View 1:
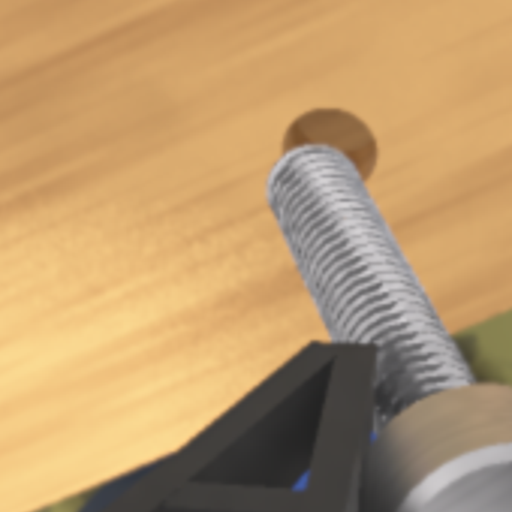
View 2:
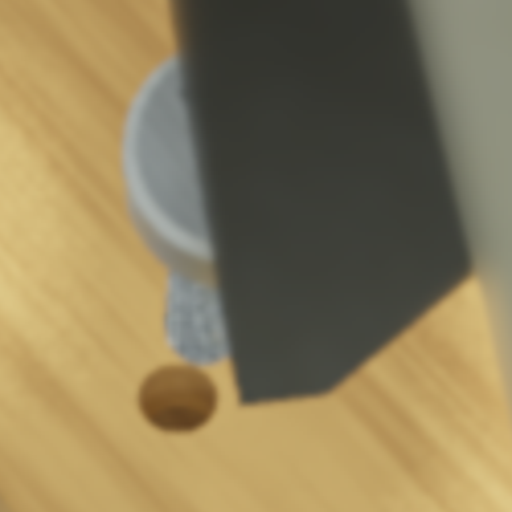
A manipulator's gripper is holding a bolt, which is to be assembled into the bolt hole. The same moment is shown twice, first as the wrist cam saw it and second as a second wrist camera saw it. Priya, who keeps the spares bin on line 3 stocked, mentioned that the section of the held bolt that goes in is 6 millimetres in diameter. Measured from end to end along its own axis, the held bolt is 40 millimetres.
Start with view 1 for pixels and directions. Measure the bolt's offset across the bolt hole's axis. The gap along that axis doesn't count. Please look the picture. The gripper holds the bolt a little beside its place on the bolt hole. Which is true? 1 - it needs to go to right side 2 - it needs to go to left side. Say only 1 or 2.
1
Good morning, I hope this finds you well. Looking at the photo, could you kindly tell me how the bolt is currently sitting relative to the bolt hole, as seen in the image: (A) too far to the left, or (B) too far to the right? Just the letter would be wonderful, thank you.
A
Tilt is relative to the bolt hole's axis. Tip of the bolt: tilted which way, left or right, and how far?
19° to the left
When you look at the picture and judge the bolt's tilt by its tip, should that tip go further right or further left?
The tip should go further right.
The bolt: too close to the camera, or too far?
Too close
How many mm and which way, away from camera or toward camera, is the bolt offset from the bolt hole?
2.0 mm toward the camera.
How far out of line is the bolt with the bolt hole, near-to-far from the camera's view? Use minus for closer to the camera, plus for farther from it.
-2.0 mm
